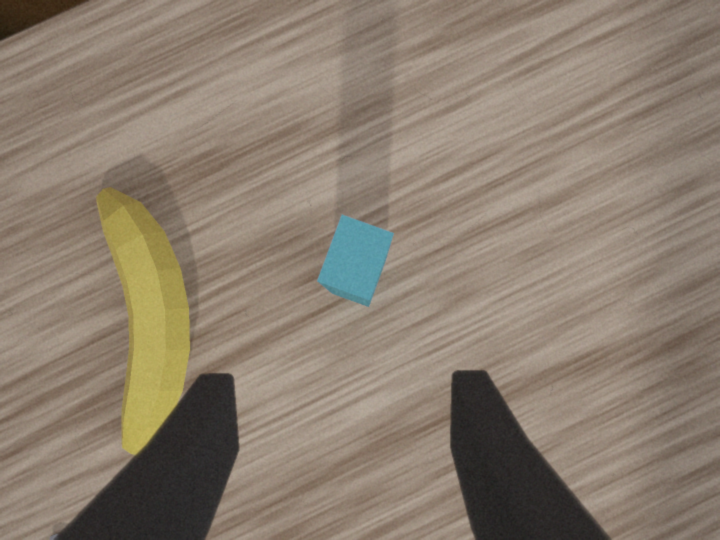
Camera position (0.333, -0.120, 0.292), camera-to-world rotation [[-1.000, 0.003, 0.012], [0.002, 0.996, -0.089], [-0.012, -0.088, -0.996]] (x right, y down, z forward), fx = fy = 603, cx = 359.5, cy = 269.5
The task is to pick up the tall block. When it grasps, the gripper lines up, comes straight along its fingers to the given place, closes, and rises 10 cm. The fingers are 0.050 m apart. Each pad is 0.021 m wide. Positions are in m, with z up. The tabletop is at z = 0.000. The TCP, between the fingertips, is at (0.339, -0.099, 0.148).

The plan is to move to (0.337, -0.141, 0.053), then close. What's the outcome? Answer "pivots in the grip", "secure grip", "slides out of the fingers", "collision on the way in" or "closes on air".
secure grip

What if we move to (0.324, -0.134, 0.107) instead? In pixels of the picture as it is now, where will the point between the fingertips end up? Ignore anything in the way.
(398, 277)

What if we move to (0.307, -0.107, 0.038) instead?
(430, 354)
